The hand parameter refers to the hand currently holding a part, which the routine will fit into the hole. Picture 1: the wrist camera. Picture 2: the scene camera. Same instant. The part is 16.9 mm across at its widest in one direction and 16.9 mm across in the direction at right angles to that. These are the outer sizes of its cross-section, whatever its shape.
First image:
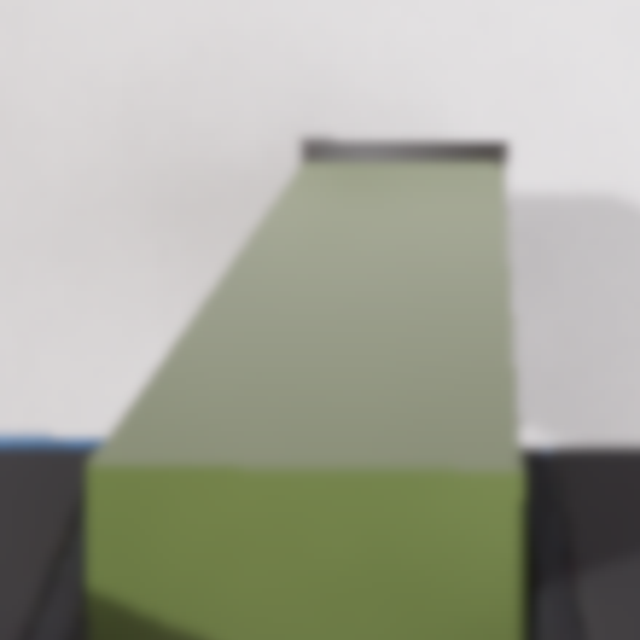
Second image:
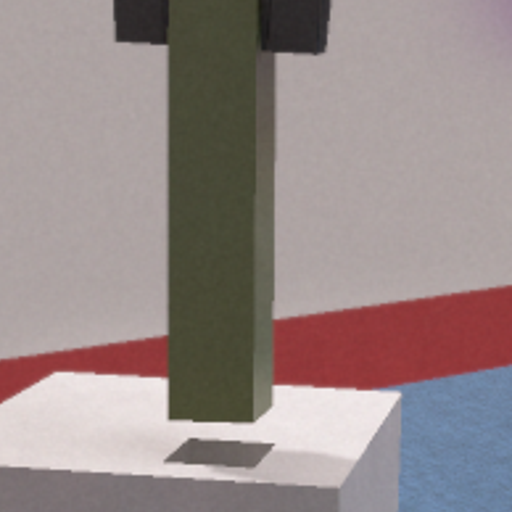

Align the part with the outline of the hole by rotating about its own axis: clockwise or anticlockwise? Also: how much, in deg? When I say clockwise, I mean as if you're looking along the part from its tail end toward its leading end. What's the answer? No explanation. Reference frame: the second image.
1° clockwise
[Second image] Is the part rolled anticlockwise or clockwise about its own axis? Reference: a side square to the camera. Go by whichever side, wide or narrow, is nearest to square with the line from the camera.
clockwise
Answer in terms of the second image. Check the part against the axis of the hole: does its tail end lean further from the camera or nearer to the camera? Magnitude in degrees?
3° further
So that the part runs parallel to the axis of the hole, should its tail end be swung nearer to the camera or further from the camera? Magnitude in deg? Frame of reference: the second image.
3° nearer
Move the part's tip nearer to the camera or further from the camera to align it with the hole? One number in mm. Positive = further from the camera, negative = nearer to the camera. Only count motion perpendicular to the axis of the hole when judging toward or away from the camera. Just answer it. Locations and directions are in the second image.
0.1
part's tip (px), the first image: (402, 264)
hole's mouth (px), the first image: (404, 242)
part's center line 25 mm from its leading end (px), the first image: (387, 329)
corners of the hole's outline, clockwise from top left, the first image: (300, 137), (511, 141), (506, 346), (299, 342)
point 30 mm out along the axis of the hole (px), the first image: (396, 332)
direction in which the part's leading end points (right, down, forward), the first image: [0.04, -0.08, 1.00]
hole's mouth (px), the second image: (220, 452)
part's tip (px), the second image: (221, 413)
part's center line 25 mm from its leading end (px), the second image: (222, 288)
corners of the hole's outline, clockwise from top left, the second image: (161, 462), (189, 438), (276, 443), (254, 468)
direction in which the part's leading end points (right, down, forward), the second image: [-0.02, 1.00, 0.09]
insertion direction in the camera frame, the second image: [-0.05, 0.99, 0.14]
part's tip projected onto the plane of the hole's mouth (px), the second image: (220, 452)
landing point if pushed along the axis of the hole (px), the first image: (404, 243)
